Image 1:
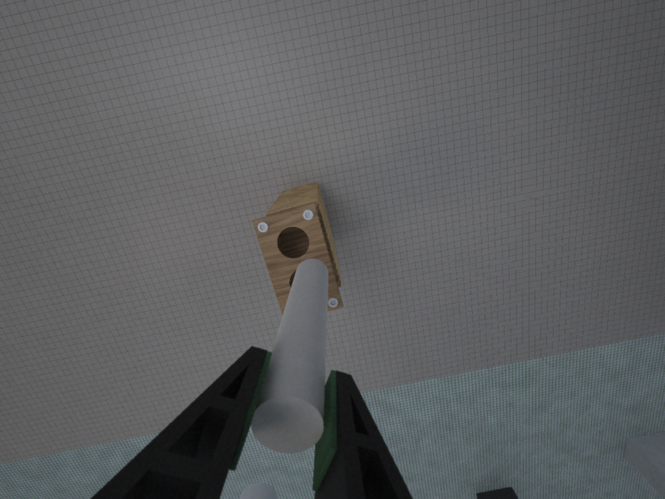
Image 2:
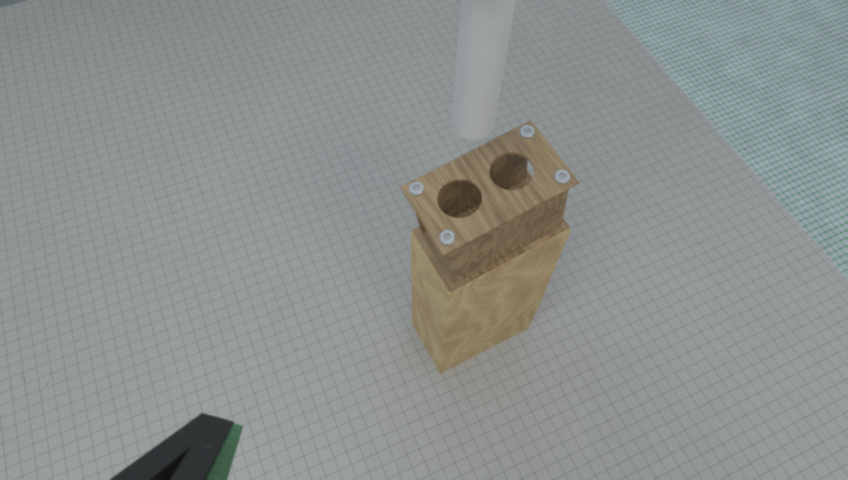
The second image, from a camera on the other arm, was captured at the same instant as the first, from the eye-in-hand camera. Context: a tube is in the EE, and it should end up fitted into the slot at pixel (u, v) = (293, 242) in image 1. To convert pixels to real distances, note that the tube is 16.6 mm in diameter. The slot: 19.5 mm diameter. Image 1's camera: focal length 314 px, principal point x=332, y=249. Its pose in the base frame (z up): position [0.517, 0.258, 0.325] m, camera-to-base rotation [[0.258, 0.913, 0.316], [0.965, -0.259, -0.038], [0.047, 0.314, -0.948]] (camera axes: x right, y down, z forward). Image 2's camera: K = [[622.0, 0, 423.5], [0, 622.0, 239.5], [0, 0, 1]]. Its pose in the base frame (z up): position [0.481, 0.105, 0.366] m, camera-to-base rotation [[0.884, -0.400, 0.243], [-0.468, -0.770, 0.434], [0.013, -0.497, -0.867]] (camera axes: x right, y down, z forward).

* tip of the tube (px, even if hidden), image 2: x=472, y=124
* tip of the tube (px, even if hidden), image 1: x=312, y=273
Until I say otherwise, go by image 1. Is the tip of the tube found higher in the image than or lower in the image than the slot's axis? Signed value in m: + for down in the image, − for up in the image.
0.010
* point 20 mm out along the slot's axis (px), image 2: x=456, y=173
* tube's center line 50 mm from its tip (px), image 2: x=484, y=28
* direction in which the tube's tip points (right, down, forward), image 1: [0.00, -0.30, 0.95]
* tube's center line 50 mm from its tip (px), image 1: x=303, y=325
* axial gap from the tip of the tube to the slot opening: 0.032 m
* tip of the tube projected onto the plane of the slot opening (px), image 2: x=475, y=167
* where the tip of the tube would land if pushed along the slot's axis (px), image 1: x=315, y=259
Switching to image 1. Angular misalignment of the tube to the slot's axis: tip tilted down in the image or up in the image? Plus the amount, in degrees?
up, 7°
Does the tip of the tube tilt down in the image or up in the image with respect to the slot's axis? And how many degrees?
up, 7°
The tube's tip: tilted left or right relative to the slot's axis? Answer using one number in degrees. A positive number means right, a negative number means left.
1
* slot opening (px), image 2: x=459, y=198
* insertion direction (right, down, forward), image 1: [-0.01, -0.19, 0.98]
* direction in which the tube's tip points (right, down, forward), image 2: [-0.01, 0.45, 0.89]
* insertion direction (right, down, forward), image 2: [0.10, 0.44, 0.89]
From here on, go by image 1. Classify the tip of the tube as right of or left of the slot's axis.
right
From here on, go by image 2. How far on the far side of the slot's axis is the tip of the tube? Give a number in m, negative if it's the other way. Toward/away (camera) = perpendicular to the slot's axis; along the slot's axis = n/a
0.015
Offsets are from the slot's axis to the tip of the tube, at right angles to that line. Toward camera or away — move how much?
15 mm toward the camera.
